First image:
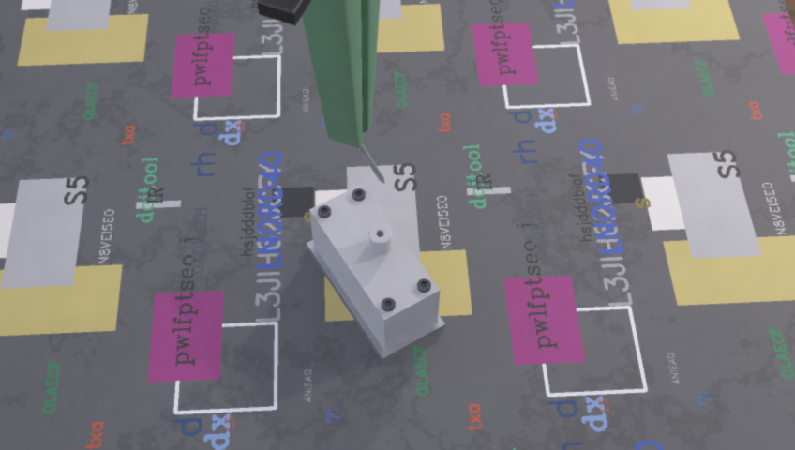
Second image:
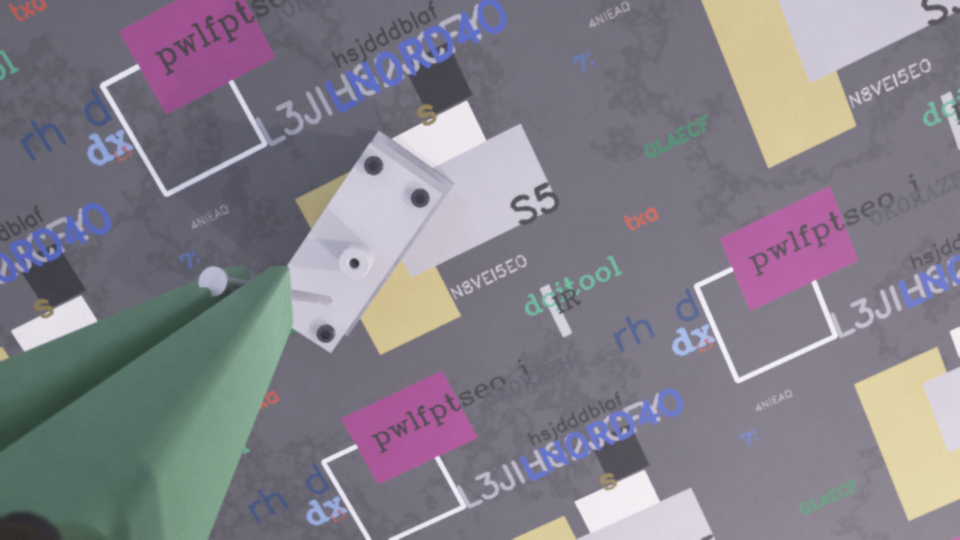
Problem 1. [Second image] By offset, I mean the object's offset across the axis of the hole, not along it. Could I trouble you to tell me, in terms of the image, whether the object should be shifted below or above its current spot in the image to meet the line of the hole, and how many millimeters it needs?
Above, 2.4 mm
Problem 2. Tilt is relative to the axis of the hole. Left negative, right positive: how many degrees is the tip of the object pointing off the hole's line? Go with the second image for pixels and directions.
9°
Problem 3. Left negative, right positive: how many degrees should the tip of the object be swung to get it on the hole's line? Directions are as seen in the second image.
-9°
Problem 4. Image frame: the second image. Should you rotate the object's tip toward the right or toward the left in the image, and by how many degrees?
Toward the left, 9°
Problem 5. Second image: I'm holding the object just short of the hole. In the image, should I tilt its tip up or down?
Up
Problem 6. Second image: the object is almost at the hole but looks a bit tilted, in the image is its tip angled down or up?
its tip is angled down.
